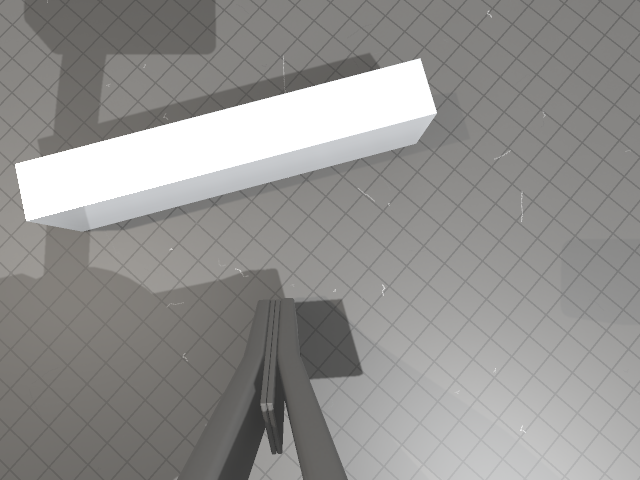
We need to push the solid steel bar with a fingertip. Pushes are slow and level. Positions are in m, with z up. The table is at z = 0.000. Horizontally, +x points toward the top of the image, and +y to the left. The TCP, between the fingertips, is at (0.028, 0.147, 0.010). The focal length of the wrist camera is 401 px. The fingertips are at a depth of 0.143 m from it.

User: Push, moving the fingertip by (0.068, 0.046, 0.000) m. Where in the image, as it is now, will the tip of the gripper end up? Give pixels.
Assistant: (157, 138)

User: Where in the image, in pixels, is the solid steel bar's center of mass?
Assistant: (236, 152)

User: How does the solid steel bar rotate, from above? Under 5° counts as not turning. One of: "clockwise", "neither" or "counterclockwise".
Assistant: clockwise

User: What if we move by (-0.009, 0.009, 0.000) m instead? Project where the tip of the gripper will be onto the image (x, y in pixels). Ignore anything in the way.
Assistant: (253, 350)
